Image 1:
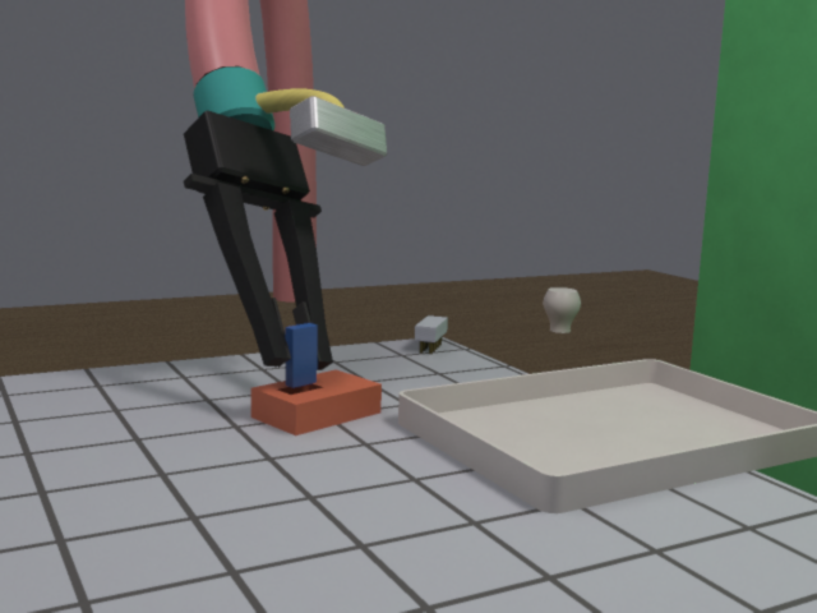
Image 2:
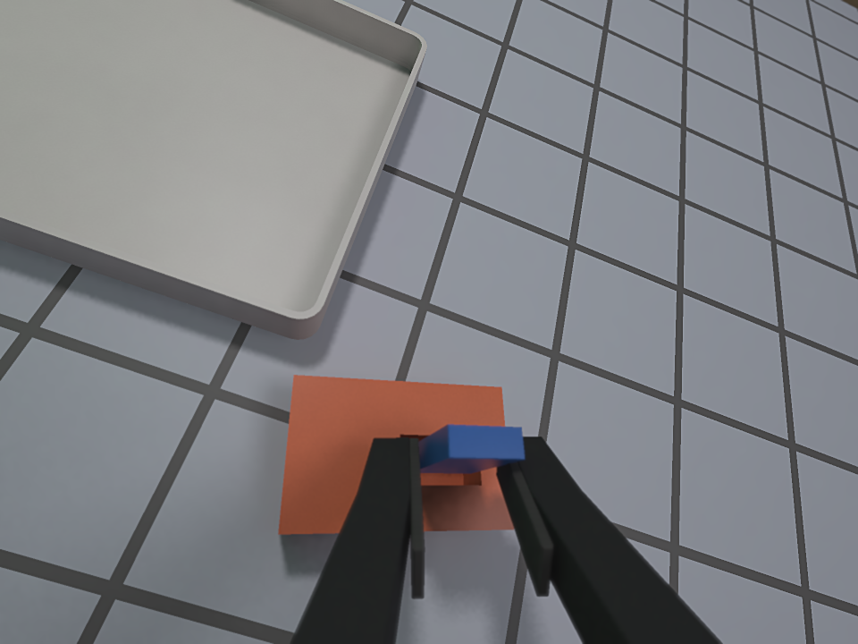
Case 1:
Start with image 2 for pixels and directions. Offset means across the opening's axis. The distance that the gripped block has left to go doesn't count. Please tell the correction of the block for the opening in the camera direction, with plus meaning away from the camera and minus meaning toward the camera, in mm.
+1.0 mm

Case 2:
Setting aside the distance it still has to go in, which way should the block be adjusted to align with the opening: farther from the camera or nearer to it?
Farther
